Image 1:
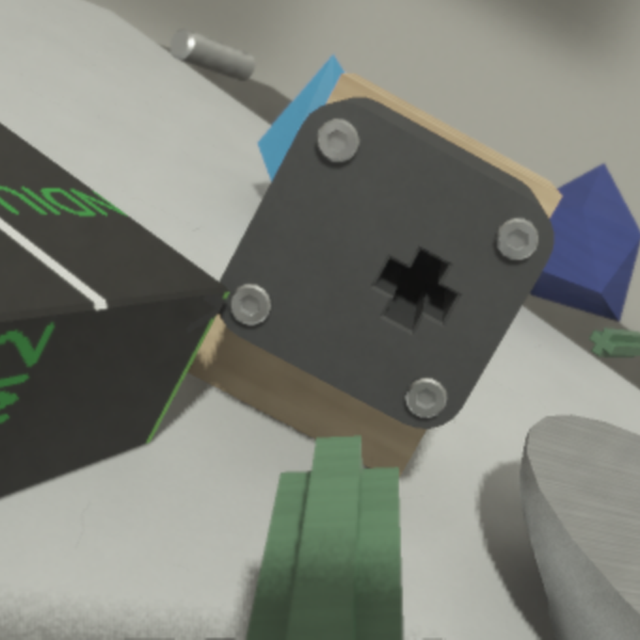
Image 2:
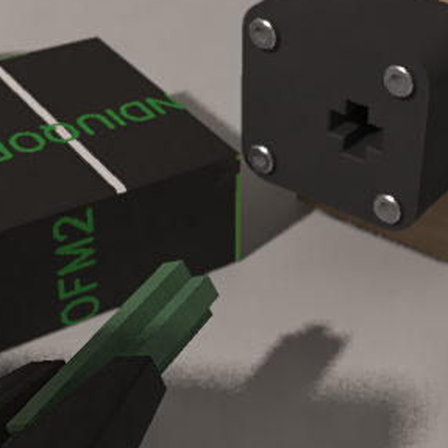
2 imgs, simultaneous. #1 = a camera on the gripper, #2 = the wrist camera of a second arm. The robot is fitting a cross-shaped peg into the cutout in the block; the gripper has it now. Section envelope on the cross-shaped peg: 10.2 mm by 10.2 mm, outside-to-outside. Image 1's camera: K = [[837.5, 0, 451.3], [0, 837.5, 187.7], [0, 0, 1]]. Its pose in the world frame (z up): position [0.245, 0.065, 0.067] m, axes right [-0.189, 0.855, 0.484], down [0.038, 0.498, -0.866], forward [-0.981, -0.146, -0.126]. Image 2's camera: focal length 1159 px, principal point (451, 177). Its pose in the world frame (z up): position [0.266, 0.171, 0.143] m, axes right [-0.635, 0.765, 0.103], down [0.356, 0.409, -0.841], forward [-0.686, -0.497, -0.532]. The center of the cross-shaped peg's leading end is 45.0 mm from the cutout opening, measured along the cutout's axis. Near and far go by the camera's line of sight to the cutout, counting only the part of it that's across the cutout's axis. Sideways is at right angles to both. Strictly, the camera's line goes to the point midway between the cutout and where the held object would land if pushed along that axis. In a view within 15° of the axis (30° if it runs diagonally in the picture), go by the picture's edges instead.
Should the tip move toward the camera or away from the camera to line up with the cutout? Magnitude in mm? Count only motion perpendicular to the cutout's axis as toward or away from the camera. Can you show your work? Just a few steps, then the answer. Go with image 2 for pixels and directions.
Image 2: tip at (190, 286), cutout at (354, 131)
Image 1: tip at (340, 485), cutout at (415, 291)
Let g be the gap along the axis, d the offset away from image 2's camera, and s the offset downward in image 2
s ≈ 3.7 mm
In image 2 it looks 34.4 mm out along the axis: 0.66 g + 0.75 d - 0.01 s = 34.4
In image 1 it looks -3.1 mm across the axis (right is positive): -0.84 d + 0.54 s = -3.1
Solving: g = 45.3 mm, d = 6.1 mm
So: toward, 6.1 mm
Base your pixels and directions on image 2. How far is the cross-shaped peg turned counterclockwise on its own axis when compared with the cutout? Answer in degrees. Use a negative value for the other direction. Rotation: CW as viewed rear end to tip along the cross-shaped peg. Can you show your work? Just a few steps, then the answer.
Across its tip, its midline runs from (176, 262) to (203, 310)
Matched to the cutout, that would run from (189, 263) to (191, 309)
So it's rolled about 29° counterclockwise
So: 29
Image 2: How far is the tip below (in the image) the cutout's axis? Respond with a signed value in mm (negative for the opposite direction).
3.7
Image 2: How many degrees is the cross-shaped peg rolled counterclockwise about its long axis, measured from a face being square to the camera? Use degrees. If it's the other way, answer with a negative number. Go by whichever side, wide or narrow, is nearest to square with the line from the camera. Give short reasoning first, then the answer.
Across its tip, its midline runs from (176, 262) to (203, 310)
Square to the camera, that would run from (168, 267) to (212, 306)
So it's rolled about 28° clockwise
So: -28
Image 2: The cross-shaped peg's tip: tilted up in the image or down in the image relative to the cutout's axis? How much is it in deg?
up, 7°
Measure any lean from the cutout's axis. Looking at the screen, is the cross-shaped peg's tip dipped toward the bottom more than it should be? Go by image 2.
No
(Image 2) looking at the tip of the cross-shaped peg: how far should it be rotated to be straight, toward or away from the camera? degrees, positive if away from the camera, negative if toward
-3°
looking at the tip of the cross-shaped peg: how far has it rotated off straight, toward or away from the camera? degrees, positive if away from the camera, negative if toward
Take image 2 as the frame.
+3°
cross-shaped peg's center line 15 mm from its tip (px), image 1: (330, 607)
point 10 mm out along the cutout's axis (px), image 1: (411, 311)
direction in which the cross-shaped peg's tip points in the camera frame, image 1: [-0.08, -0.23, 0.97]
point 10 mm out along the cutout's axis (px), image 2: (323, 154)
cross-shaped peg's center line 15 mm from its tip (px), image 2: (134, 347)
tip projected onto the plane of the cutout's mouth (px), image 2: (347, 162)
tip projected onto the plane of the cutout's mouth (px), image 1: (385, 329)
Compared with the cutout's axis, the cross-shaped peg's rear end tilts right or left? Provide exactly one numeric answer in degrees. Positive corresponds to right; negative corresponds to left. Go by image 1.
6
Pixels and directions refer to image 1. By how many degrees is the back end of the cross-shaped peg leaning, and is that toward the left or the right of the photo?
6°, toward the right.
